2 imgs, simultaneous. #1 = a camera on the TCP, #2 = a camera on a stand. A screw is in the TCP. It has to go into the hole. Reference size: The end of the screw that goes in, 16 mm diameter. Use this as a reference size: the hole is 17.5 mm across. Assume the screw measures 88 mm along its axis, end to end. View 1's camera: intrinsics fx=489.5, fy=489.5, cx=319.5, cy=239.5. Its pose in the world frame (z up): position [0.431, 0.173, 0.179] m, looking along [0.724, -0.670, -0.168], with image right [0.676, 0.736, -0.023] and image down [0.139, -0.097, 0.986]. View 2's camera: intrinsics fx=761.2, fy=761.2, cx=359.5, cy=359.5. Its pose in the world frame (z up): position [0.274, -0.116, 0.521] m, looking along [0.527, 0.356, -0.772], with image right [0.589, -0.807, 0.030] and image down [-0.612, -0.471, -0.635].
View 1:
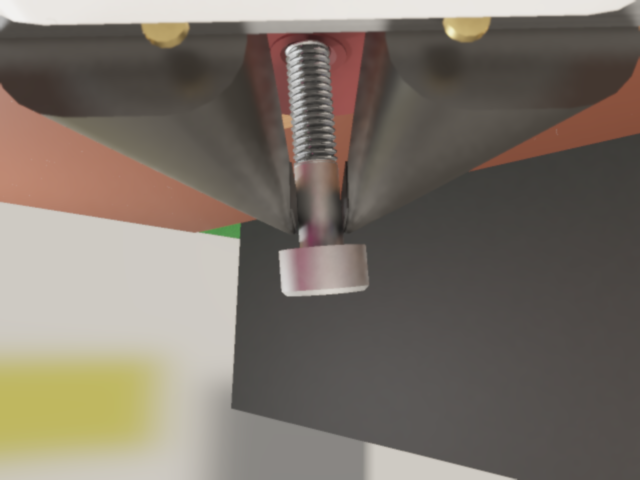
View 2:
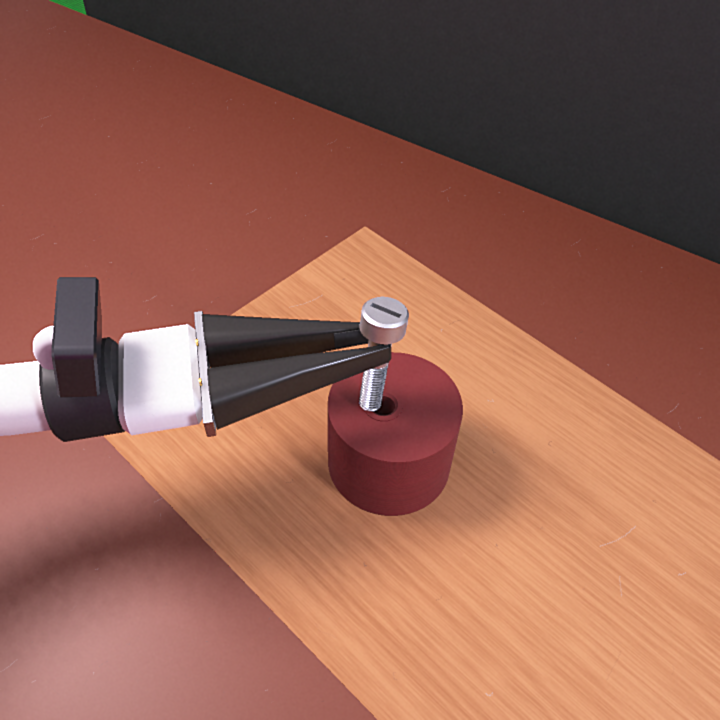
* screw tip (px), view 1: (307, 49)
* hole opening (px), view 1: (308, 56)
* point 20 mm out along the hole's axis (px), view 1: (306, 105)
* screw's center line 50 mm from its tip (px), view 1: (317, 186)
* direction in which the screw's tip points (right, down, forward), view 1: [-0.08, -0.99, 0.07]
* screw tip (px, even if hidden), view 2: (369, 403)
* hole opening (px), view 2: (383, 404)
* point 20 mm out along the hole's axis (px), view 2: (384, 387)
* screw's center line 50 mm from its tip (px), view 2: (378, 352)
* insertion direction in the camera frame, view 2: [-0.03, 0.64, 0.77]
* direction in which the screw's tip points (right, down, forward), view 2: [-0.11, 0.72, 0.69]
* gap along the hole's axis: 3.1 mm
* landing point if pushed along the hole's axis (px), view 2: (369, 406)
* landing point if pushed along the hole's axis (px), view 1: (307, 41)
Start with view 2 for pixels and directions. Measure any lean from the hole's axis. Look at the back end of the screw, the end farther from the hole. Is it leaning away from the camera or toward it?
Away
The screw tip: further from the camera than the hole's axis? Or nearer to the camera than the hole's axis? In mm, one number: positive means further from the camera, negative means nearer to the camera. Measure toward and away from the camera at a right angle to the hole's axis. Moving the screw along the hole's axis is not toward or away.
-2.8
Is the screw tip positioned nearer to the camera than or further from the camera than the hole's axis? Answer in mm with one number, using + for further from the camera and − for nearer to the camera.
-2.8
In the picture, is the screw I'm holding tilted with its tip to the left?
Yes
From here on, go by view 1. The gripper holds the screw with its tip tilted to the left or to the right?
The tip is tilted to the left.
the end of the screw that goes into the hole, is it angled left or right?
left
